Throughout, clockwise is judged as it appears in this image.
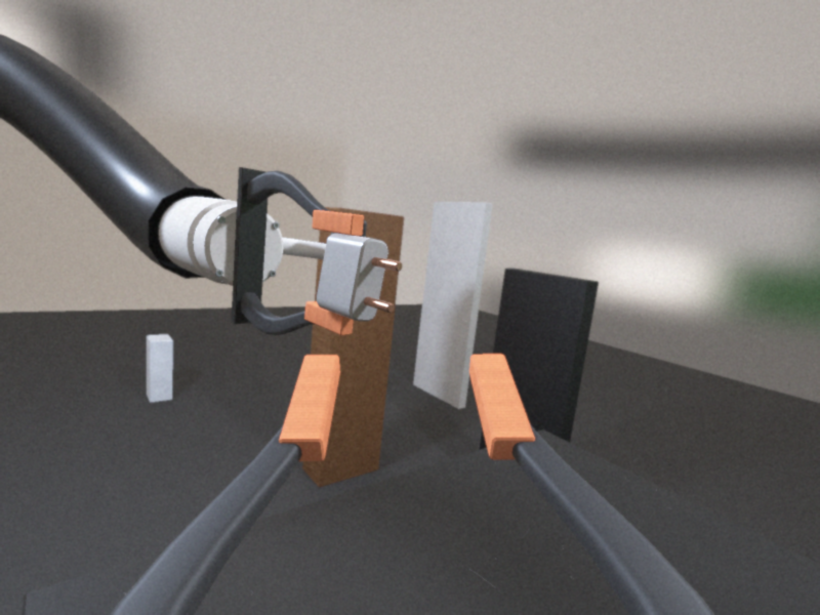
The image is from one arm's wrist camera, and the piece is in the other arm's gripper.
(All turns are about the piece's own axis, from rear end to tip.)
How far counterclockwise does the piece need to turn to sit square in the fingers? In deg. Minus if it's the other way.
7

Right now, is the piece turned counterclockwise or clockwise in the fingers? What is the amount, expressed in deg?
7 deg clockwise
